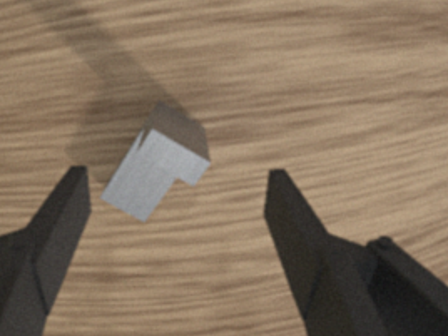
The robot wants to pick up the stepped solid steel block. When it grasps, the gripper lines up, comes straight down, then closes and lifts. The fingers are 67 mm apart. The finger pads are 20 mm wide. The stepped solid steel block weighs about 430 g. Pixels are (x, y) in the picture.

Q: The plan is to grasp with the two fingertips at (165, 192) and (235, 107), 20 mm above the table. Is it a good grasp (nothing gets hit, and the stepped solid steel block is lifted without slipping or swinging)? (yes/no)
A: yes
